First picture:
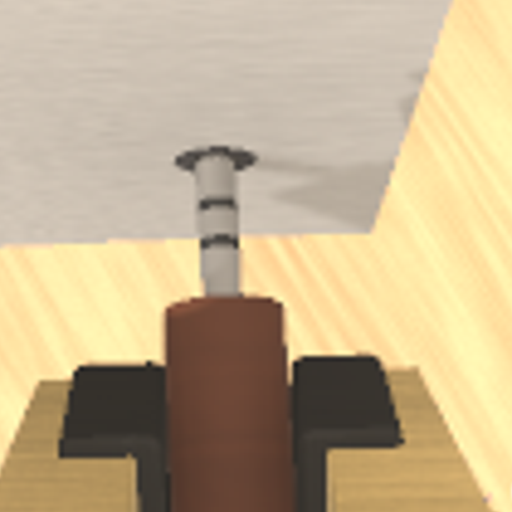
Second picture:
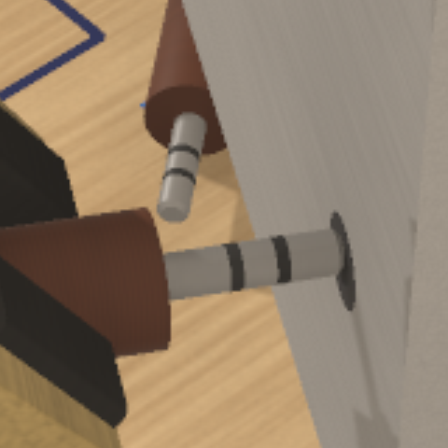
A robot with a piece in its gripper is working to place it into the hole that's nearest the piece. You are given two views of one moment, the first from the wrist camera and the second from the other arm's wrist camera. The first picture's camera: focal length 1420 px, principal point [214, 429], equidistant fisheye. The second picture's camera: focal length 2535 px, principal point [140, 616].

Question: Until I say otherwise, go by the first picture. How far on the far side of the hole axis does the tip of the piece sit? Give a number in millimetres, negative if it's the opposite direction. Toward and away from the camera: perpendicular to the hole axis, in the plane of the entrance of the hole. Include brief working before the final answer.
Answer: The first picture: tip at [214, 158], hole at [215, 160]
The second picture: tip at [340, 250], hole at [342, 261]
Let g be the gap along the axis, d the offset away from the first picture's camera, and s the offset to the right in the first picture
s ≈ -0.1 mm
In the first picture it looks -0.1 mm out along the axis: 0.95 g + 0.31 d = -0.1
In the second picture it looks -0.8 mm across the axis (down is positive): 0.66 d + 0.75 s = -0.8
Solving: g = 0.3 mm, d = -1.1 mm
=> -1.1
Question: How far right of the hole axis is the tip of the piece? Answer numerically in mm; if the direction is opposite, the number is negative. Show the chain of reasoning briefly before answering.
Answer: Tip at [214, 158], hole at [215, 160]
Gap along the axis ≈ 0.2 mm
Pushed straight in, it lands at [214, 156]
Its miss has a component of 0.8 px left
Scale that way ≈ 11.27 px/mm
Offset = 0.8 / 11.27 = 0.1 mm
=> -0.1
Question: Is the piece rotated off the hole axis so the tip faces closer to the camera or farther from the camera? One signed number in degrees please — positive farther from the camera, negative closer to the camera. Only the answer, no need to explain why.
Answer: 3
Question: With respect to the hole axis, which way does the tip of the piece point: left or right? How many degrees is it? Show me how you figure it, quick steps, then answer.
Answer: Tip at [214, 158]
30 mm back along its center line: [233, 496]
If it were straight, that would be at [226, 498]
The difference has a component of 6.5 px right
At about 11.9 px/mm, that's 6.5 / 11.9 = 0.5 mm
Its rear end leans asin(0.5 / 30) = 1° that way, so its tip points left
=> 1° left
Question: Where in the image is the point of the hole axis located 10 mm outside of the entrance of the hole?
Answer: [219, 268]
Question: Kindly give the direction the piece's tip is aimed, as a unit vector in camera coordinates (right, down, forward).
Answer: [-0.05, -0.98, 0.18]
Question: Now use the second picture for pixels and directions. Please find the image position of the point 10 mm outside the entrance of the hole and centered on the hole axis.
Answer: [210, 284]
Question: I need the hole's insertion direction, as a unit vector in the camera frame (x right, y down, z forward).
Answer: [0.98, -0.18, 0.09]
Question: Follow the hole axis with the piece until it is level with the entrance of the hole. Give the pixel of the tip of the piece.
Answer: [343, 250]
